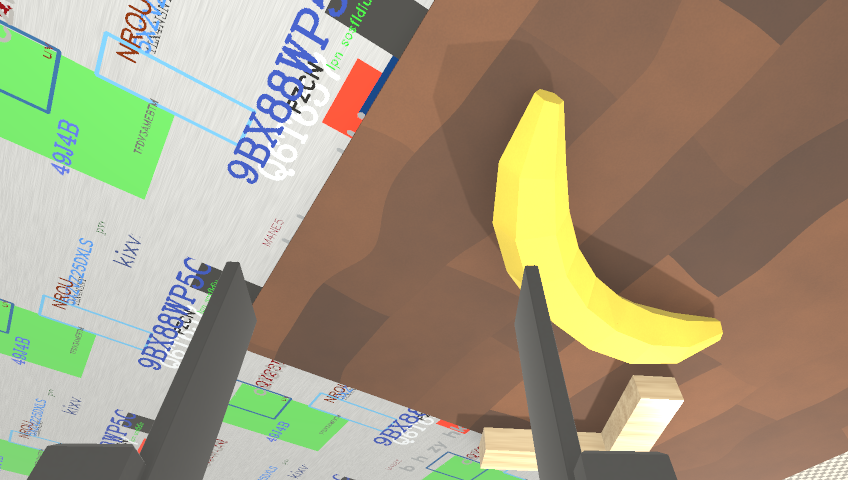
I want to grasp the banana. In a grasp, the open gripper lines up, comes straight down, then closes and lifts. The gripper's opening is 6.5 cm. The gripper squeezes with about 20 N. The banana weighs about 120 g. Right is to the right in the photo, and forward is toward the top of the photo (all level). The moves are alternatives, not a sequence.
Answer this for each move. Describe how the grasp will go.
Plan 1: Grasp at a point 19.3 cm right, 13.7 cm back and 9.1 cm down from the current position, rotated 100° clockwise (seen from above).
The fingers miss it, and close on air.
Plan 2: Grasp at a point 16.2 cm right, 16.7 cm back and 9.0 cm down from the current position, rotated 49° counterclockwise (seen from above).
The fingers miss it, and close on air.
